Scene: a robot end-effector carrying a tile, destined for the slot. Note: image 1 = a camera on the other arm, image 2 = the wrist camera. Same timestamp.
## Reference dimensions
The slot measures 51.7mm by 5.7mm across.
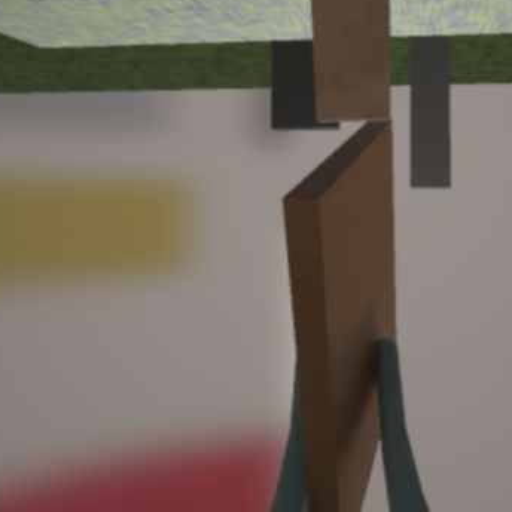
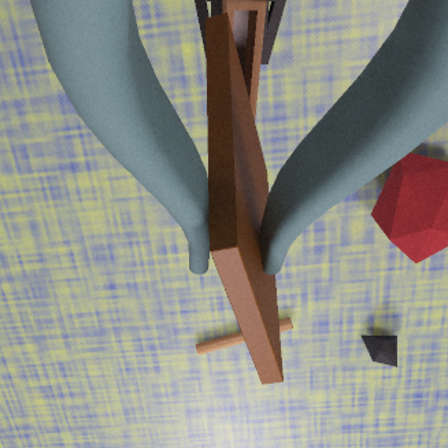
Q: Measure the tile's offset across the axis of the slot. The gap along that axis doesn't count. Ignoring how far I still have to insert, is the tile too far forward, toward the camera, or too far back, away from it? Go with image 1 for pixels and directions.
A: It's too far forward.
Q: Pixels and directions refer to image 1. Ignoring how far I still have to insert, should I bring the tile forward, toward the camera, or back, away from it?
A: I should bring it back.
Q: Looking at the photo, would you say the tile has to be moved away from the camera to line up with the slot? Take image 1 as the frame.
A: Yes
